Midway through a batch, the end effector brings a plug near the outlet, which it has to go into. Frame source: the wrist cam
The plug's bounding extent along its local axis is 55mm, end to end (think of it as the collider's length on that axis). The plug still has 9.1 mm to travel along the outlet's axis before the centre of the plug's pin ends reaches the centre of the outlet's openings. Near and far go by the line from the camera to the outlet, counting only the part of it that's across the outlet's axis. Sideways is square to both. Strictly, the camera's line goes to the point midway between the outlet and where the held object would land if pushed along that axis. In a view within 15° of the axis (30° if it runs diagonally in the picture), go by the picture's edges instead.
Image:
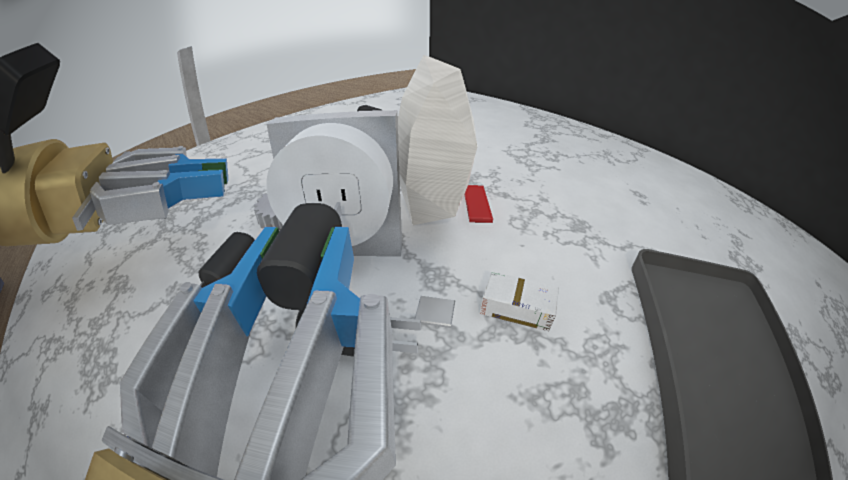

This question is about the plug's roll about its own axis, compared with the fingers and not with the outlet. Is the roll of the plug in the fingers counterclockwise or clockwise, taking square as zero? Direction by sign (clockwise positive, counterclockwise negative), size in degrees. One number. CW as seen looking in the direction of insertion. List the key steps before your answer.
Across its leading end, its midline runs from x=312, y=207 to x=341, y=207
Square in the fingers, that would run from x=312, y=207 to x=341, y=207
So it's rolled about 0°
So: 0

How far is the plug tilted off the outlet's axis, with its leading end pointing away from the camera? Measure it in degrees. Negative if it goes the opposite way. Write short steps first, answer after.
If it were straight, the plug would be seen about 36° from end-on
It's seen about 35° from end-on
Its tail end leans 36 - 35 = 1° closer to the camera, so its leading end points farther from the camera
So: 1

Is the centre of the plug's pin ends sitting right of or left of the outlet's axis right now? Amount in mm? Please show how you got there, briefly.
Leading end at x=326, y=207, outlet at x=331, y=195
Gap along the axis ≈ 9.1 mm
Pushed straight in, it lands at x=331, y=197
Its miss has a component of 1.7 px right
Scale that way ≈ 2.0 px/mm
Offset = 1.7 / 2.0 = 0.8 mm
So: 0.8 mm right

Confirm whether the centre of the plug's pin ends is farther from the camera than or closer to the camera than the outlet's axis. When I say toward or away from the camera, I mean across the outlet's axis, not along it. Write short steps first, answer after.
Leading end at x=326, y=207, outlet at x=331, y=195
Gap along the axis ≈ 9.1 mm
Pushed straight in, it lands at x=331, y=197
Its miss has a component of 2.2 px farther from the camera
Scale that way ≈ 1.69 px/mm
Offset = 2.2 / 1.69 = 1.3 mm
So: Farther

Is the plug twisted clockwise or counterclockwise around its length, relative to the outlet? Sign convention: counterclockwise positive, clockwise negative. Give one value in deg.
0

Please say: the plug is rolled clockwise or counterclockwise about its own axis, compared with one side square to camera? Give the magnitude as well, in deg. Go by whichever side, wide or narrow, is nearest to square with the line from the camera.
33° counterclockwise
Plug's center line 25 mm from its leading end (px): x=311, y=238
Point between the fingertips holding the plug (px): x=308, y=243
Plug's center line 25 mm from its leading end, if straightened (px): x=311, y=239
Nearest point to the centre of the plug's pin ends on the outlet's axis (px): x=326, y=204
